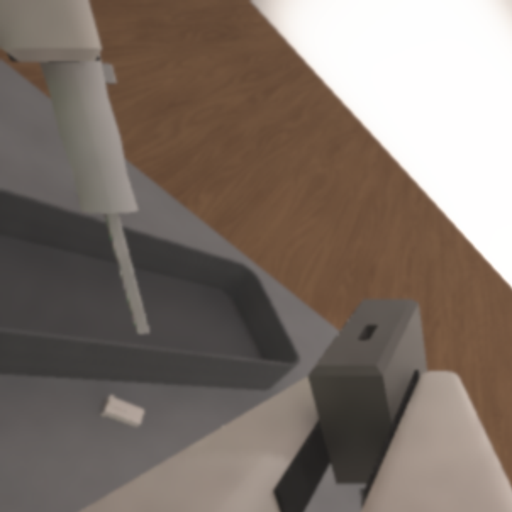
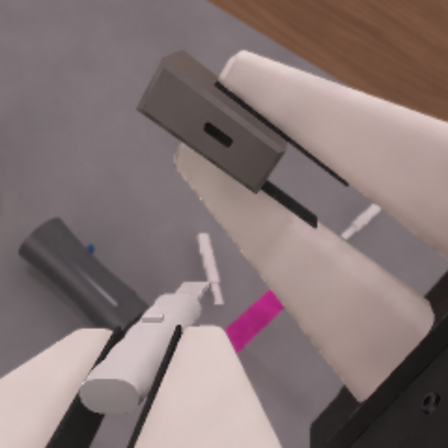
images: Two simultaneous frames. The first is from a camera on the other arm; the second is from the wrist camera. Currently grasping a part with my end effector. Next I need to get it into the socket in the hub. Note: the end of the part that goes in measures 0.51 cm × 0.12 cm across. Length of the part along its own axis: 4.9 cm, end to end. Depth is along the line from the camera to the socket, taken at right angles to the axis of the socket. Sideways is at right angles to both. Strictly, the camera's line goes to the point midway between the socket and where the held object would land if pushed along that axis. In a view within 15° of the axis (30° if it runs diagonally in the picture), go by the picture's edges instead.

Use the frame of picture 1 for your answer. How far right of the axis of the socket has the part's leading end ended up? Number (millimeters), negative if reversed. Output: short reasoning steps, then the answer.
Tip at (141, 328), socket at (367, 332)
Gap along the axis ≈ 5.7 mm
Pushed straight in, it lands at (158, 367)
Its miss has a component of 210.8 px left
Scale that way ≈ 7.66 px/mm
Offset = 210.8 / 7.66 = 27.5 mm
So: -27.5
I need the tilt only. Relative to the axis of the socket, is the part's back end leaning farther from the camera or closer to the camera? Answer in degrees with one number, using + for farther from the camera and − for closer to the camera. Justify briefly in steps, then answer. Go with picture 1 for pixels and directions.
If it were straight, the part would be seen about 70° from end-on
It's seen about 73° from end-on
Its back end leans 73 - 70 = 3° farther from the camera, so its tip points closer to the camera
So: 3
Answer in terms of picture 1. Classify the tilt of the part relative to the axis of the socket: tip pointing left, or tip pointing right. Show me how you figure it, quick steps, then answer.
Tip at (141, 328)
20 mm back along its center line: (95, 157)
If it were straight, that would be at (68, 158)
The difference has a component of 24.5 px right
At about 10.95 px/mm, that's 24.5 / 10.95 = 2.2 mm
Its back end leans asin(2.2 / 20) = 6° that way, so its tip points left
So: Left
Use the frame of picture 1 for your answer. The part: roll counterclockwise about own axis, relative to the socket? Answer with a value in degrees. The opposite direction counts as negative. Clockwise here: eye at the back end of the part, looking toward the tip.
38
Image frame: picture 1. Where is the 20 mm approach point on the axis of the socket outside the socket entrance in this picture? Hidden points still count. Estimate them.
(341, 192)
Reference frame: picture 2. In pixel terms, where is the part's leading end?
(196, 284)
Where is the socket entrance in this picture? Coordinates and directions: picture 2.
(218, 135)
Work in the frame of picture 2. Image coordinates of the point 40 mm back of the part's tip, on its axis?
(132, 367)
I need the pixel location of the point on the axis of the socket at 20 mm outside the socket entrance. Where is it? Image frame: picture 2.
(201, 160)
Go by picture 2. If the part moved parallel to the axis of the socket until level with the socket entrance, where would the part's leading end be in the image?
(200, 273)
